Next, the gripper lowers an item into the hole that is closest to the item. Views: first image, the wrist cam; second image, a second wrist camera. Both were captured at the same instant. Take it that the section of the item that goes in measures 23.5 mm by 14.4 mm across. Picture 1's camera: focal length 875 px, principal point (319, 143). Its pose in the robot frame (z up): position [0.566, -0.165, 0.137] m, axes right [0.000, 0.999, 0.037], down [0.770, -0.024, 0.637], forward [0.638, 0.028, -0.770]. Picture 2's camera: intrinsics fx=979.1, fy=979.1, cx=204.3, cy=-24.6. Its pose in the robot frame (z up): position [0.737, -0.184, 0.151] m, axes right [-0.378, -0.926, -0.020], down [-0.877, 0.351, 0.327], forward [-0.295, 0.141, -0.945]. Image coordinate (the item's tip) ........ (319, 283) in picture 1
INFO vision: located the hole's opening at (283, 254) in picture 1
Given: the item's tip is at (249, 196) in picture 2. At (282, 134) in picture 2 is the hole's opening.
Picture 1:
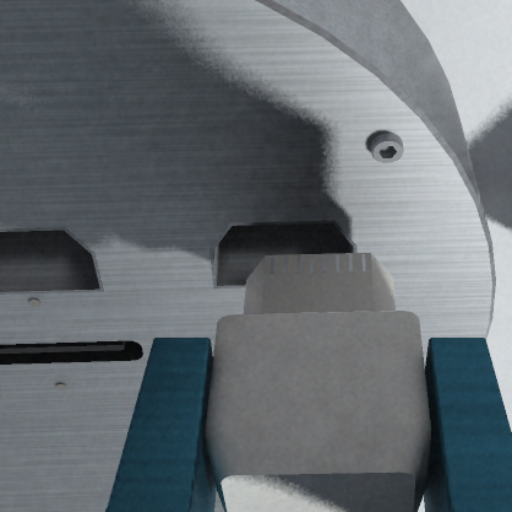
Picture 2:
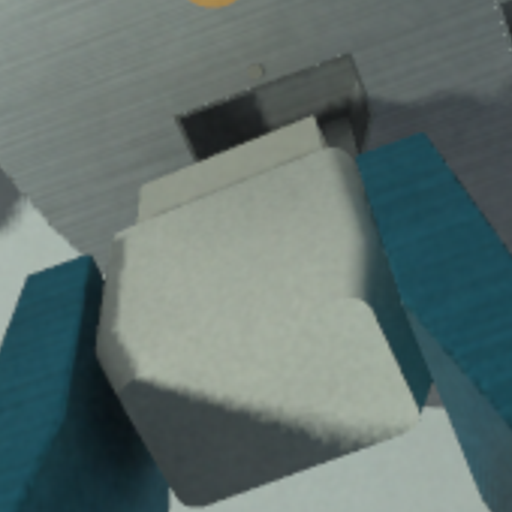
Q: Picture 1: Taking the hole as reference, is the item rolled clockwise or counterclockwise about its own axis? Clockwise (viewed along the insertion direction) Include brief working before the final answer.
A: Across its tip, its midline runs from (247, 285) to (392, 281)
Matched to the hole, that would run from (246, 283) to (392, 283)
So it's rolled about 2° counterclockwise
Answer: Counterclockwise
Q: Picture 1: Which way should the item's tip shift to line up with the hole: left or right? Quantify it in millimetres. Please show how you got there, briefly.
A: Tip at (319, 283), hole at (283, 254)
Gap along the axis ≈ 8.5 mm
Pushed straight in, it lands at (317, 244)
Its miss has a component of 34.3 px right
Scale that way ≈ 5.91 px/mm
Offset = 34.3 / 5.91 = 5.8 mm
Answer: Left, 5.8 mm
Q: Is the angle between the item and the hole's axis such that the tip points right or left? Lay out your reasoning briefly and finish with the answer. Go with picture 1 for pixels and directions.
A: Tip at (319, 283)
30 mm back along its center line: (319, 454)
If it were straight, that would be at (328, 452)
The difference has a component of 8.3 px left
At about 7.41 px/mm, that's 8.3 / 7.41 = 1.1 mm
Its rear end leans asin(1.1 / 30) = 2° that way, so its tip points right
Answer: Right
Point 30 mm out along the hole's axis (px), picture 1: (284, 408)
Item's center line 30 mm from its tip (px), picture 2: (265, 354)
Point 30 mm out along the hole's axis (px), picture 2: (298, 272)
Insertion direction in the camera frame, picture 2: [0.02, -0.33, 0.94]
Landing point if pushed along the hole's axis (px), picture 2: (247, 162)
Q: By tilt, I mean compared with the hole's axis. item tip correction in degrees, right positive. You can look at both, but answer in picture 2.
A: 2
